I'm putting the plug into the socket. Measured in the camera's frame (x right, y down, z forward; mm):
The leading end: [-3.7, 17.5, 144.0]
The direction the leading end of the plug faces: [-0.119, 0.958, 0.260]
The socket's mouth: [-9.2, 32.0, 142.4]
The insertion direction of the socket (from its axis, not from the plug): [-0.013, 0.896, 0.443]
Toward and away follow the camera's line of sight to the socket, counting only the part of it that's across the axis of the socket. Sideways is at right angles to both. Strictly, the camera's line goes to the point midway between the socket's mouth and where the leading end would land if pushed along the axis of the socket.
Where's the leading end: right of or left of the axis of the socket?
right
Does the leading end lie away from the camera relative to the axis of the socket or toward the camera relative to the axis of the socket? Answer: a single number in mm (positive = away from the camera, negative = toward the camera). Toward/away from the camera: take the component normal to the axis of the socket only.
7.5
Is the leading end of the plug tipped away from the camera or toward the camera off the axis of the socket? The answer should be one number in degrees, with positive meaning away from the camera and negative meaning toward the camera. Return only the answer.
-11
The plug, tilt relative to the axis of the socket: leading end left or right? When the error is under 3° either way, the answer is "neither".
left
